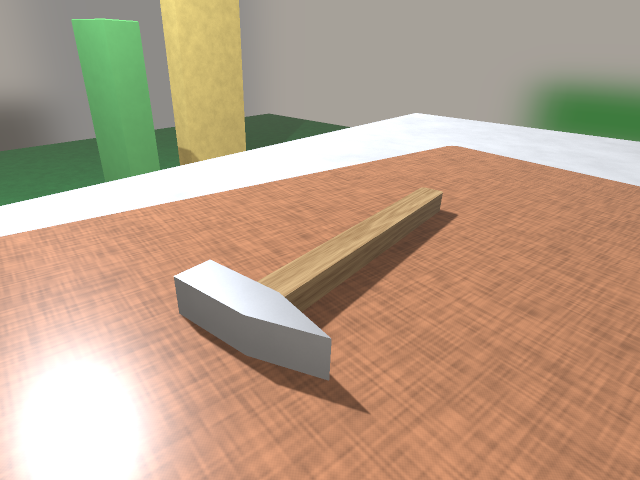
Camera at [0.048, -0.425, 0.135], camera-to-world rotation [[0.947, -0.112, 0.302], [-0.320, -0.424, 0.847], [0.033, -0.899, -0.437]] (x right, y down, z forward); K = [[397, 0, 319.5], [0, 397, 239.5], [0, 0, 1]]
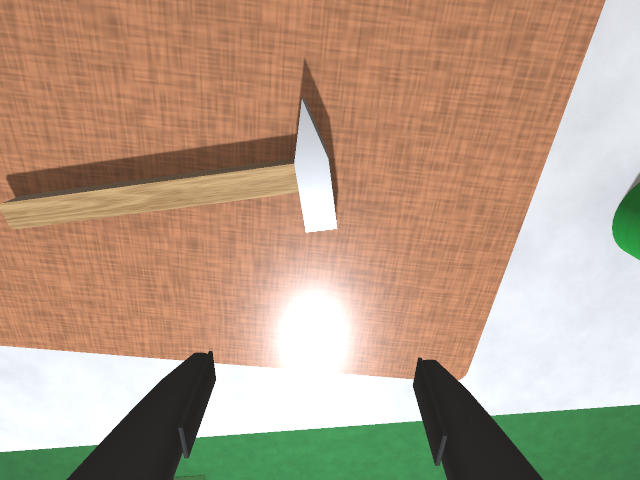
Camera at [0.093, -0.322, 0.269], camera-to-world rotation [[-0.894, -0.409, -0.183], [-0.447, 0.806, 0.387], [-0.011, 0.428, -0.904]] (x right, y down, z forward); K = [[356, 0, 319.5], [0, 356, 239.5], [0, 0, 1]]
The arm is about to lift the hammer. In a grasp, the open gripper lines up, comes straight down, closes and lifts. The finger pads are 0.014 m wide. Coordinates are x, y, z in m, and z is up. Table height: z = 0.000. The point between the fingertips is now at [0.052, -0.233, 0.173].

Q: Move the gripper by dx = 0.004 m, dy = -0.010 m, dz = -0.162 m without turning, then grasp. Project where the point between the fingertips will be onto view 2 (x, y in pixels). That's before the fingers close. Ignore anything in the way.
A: [320, 196]

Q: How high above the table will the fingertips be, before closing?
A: 0.010 m

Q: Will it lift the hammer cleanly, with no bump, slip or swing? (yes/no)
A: no
